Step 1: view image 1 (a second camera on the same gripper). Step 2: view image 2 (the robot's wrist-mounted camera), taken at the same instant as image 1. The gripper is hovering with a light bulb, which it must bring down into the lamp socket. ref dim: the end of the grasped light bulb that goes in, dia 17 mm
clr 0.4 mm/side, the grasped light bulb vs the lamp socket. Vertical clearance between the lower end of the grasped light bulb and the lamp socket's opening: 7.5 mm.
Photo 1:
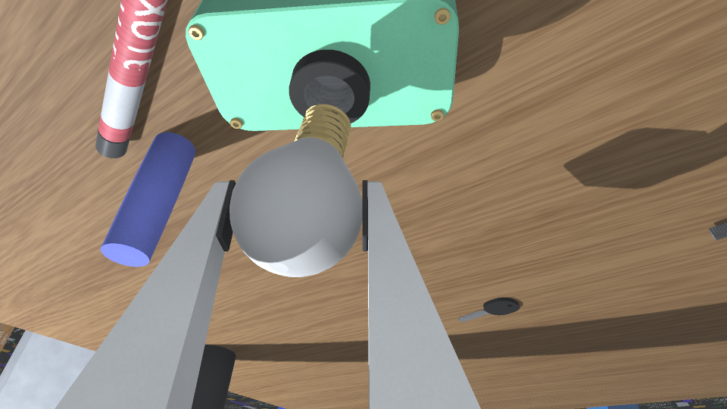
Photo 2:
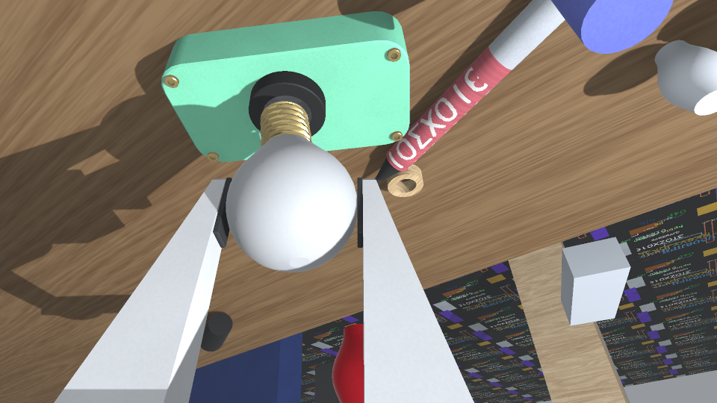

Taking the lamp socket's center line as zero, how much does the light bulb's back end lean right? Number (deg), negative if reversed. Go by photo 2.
7
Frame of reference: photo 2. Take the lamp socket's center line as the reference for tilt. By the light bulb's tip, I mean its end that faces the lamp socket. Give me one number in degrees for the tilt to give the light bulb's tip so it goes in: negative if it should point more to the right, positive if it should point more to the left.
-7°
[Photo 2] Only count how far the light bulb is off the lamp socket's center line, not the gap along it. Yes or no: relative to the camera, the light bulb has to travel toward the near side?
No
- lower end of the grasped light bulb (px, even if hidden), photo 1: (328, 122)
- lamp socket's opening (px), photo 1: (329, 97)
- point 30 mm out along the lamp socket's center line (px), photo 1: (318, 159)
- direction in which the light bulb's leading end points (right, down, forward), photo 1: [0.18, -0.78, 0.60]
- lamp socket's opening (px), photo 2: (287, 114)
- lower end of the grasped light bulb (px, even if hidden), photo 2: (284, 118)
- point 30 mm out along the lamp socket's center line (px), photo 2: (283, 176)
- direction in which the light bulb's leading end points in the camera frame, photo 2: [-0.18, -0.78, 0.60]
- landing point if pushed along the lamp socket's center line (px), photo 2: (285, 104)
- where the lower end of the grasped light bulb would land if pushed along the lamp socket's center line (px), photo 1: (330, 107)
